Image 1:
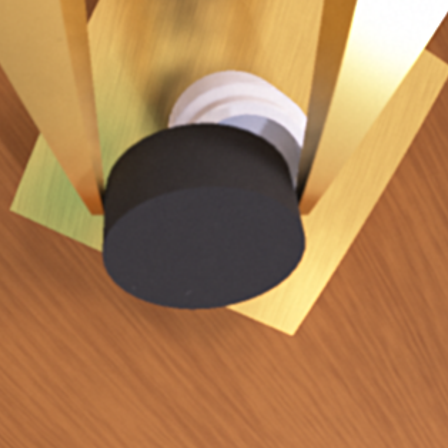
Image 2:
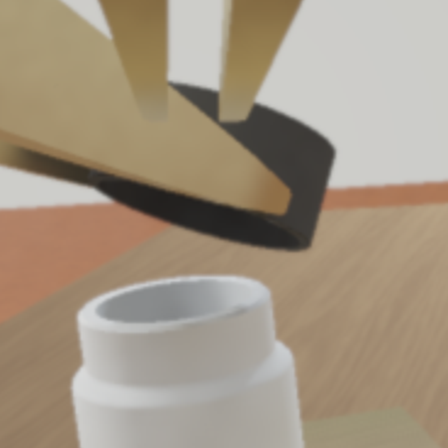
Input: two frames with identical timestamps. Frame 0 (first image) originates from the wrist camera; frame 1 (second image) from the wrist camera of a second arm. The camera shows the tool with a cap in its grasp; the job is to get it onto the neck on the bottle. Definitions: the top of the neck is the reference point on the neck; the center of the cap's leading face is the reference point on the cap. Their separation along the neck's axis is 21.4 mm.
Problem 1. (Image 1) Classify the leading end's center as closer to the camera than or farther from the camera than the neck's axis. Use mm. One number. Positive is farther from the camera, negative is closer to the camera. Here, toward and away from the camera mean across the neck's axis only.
-4.0
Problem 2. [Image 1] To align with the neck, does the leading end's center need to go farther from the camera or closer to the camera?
Farther
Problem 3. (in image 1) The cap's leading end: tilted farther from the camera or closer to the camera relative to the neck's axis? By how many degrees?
Closer, 30 deg
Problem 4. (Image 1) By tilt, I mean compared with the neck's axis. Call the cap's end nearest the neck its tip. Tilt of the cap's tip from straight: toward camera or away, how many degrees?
Toward, 30°
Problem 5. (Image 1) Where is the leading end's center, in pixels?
(199, 193)
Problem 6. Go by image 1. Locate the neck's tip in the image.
(247, 173)
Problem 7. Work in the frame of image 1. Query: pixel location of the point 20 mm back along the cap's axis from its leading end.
(204, 252)
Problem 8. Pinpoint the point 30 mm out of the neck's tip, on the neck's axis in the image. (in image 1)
(259, 203)
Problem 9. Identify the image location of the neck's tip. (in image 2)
(173, 299)
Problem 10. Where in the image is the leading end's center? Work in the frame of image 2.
(198, 215)
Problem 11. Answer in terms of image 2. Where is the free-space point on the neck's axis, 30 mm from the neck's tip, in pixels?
(156, 173)
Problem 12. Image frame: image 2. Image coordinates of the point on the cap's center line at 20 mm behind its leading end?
(223, 130)
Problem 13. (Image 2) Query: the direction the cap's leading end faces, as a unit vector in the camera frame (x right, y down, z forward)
[-0.29, 0.94, -0.19]
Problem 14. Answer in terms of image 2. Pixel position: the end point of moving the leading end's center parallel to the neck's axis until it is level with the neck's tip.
(210, 309)
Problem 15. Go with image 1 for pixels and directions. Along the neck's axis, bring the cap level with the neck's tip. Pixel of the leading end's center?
(197, 172)
